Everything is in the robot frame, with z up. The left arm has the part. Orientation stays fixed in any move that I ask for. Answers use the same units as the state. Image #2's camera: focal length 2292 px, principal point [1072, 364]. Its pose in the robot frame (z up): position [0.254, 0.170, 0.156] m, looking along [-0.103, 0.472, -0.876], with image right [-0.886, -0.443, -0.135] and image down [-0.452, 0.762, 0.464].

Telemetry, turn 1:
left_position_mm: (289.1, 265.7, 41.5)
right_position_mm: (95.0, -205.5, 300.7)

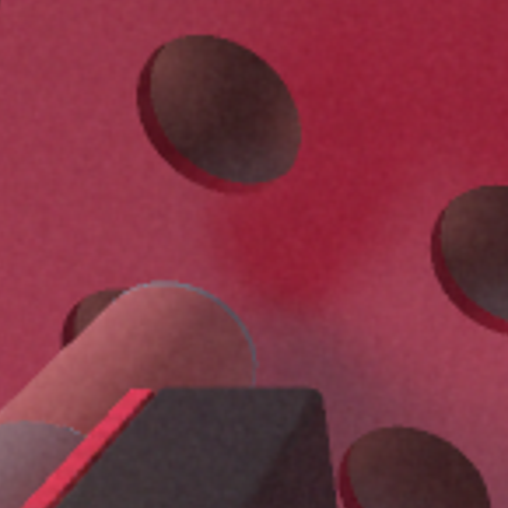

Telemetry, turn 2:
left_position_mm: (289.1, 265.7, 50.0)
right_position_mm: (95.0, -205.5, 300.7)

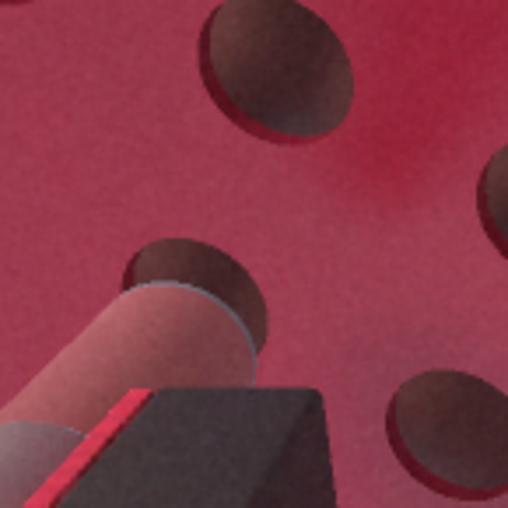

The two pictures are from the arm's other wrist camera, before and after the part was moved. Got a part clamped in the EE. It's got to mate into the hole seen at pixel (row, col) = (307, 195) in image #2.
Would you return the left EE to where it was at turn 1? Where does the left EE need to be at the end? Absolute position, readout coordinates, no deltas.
(289.1, 265.7, 41.5)
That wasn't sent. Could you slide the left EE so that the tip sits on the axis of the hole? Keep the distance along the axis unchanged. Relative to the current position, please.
(4.7, 7.9, 0.0)
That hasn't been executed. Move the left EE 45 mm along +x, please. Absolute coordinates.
(334.1, 265.7, 50.0)
